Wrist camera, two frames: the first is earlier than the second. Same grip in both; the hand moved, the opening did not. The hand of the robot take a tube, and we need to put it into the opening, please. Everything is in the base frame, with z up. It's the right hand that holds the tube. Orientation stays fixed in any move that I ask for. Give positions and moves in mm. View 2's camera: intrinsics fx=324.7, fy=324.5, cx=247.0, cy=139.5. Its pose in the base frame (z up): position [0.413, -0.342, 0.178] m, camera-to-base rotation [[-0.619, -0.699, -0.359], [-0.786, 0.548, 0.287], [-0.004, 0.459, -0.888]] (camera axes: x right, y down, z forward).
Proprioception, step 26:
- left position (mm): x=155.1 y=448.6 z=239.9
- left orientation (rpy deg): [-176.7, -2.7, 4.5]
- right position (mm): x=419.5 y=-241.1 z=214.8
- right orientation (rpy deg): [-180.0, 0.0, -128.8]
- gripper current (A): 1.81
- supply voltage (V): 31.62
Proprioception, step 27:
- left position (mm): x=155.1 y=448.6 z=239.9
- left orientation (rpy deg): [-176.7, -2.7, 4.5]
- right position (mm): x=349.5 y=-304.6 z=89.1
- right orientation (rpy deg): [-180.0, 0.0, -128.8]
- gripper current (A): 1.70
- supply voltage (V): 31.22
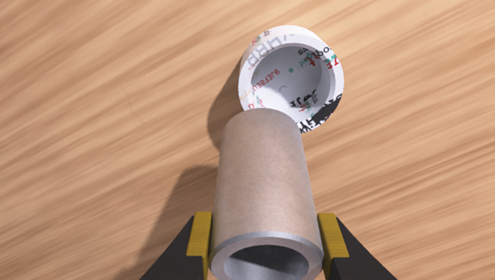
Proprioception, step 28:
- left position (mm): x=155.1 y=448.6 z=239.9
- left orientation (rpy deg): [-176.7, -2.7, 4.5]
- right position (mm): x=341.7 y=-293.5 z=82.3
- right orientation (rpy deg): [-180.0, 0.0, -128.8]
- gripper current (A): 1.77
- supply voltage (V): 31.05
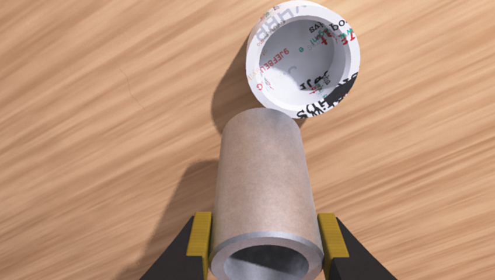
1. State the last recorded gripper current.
1.77 A
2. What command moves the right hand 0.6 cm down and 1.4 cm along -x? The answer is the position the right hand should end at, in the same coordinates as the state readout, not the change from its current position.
x=327.7 y=-293.5 z=76.3
